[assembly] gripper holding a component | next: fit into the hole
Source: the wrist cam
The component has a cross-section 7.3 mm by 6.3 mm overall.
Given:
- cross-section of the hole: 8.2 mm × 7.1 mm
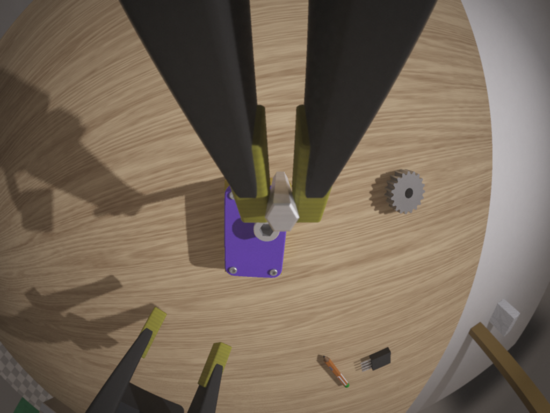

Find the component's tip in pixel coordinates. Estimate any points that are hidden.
(280, 177)
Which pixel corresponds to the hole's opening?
(266, 230)
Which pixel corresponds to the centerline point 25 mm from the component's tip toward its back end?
(280, 186)
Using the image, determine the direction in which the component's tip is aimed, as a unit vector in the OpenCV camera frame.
[0.02, -0.26, 0.97]
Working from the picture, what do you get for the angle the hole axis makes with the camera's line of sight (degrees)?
24
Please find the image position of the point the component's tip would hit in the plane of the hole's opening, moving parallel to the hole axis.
(280, 177)
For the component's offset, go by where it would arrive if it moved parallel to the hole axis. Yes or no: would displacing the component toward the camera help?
No
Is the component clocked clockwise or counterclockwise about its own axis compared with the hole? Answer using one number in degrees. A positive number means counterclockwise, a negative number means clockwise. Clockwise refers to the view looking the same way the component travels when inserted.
5
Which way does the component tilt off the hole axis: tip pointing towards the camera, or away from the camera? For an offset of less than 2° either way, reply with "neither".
Away
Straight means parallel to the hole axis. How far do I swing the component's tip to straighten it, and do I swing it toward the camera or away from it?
3°, toward the camera
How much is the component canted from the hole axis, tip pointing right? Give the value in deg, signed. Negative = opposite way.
4
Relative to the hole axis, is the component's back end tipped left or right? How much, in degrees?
4° left
